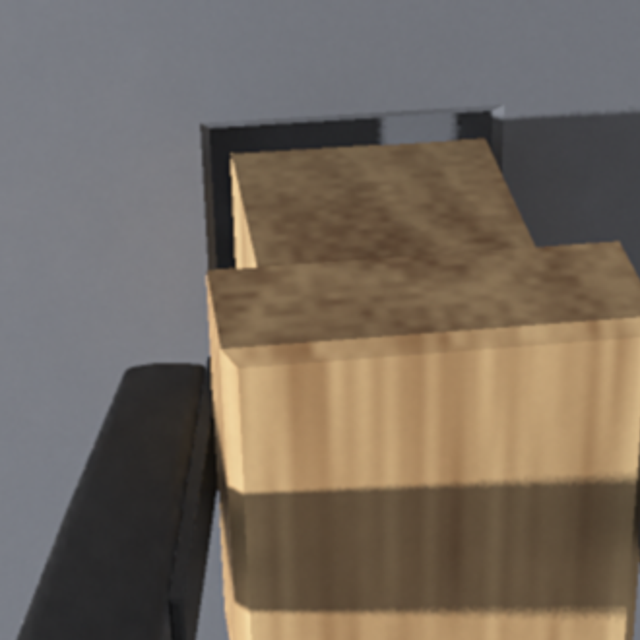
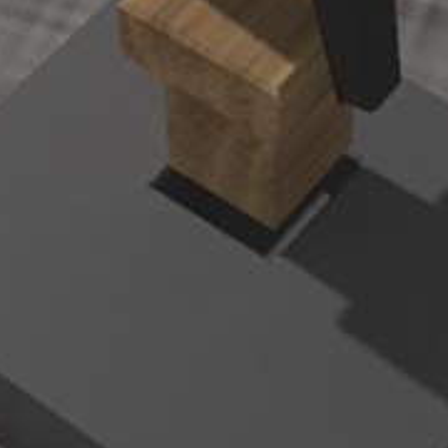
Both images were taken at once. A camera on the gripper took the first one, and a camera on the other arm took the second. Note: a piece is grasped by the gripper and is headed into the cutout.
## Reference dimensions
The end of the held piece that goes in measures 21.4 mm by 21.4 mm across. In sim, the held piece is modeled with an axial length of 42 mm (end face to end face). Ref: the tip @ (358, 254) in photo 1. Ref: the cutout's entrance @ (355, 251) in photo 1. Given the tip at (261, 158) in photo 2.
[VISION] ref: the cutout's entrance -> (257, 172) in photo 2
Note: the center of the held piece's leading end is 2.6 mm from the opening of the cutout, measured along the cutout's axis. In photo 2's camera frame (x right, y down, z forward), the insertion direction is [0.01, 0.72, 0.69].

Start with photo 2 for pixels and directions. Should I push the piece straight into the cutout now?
Yes. It's lined up and straight, so push it straight in.
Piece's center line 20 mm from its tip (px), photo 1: (394, 369)
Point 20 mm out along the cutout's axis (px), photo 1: (390, 364)
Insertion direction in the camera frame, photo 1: [-0.18, -0.56, 0.81]
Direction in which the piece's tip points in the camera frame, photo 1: [-0.18, -0.56, 0.81]
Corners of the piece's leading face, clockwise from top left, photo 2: (249, 95), (341, 149), (272, 225), (179, 168)
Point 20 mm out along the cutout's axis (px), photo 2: (256, 95)
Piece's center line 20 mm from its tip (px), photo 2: (259, 80)
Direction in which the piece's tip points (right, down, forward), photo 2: [0.01, 0.72, 0.69]
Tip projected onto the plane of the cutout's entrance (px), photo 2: (261, 168)
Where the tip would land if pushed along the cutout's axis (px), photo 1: (354, 241)
